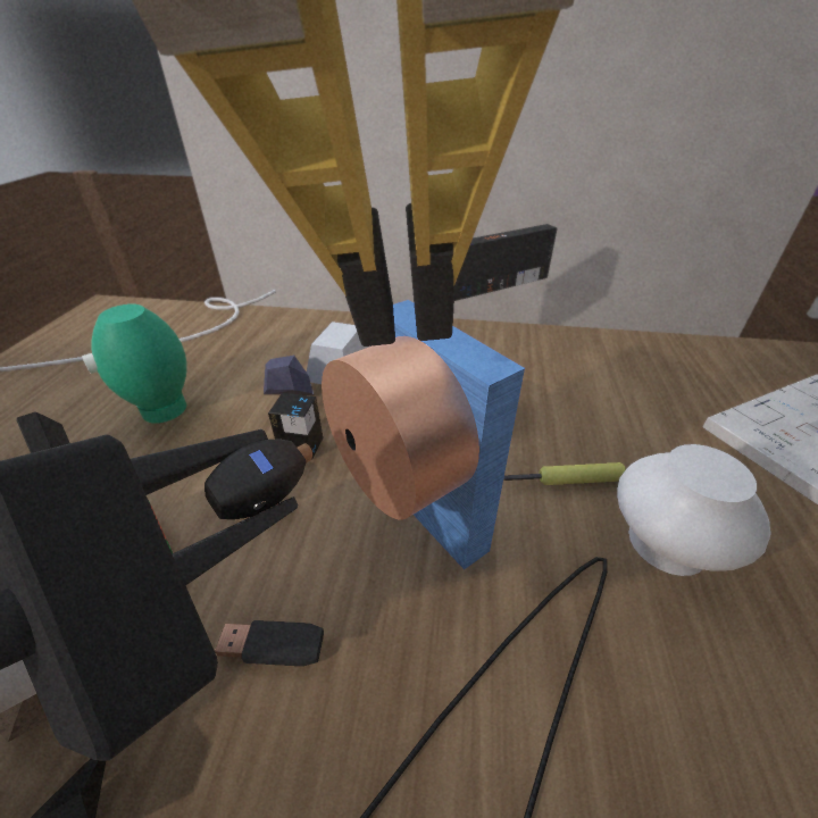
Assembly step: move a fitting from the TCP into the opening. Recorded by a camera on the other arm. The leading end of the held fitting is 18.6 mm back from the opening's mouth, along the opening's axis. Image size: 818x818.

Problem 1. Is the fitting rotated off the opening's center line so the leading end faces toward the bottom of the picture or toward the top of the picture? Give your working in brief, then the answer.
Leading end at (307, 452)
30 mm back along its center line: (240, 486)
If it were straight, that would be at (237, 484)
The difference has a component of 3.3 px toward the bottom of the picture
At about 2.63 px/mm, that's 3.3 / 2.63 = 1.3 mm
Its rear end leans asin(1.3 / 30) = 2° that way, so its leading end points toward the top of the picture
So: Up
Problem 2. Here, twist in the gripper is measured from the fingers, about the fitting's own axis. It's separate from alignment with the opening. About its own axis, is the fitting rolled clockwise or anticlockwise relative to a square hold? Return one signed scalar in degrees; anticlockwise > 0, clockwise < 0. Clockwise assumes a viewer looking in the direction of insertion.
23
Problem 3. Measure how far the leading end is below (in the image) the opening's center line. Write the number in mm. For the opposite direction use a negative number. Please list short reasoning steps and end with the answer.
Leading end at (307, 452), opening at (350, 439)
Gap along the axis ≈ 18.6 mm
Pushed straight in, it lands at (346, 434)
Its miss has a component of 6.8 px toward the top of the picture
Scale that way ≈ 2.31 px/mm
Offset = 6.8 / 2.31 = 2.9 mm
So: -2.9
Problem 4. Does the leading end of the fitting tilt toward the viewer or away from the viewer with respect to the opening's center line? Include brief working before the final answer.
If it were straight, the fitting would be seen about 76° from end-on
It's seen about 66° from end-on
Its rear end leans 76 - 66 = 10° toward the viewer, so its leading end points away from the viewer
So: Away
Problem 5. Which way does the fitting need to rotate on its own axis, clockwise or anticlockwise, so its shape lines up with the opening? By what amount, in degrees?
20° anticlockwise
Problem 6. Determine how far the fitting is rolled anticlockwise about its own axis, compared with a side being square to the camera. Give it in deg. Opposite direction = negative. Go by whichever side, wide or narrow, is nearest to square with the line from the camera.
24
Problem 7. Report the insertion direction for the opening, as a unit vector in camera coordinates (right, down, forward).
[0.80, -0.38, 0.46]
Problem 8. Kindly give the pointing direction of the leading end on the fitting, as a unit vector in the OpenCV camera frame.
[0.70, -0.37, 0.61]
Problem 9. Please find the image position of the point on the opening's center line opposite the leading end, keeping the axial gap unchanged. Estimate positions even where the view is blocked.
(311, 458)
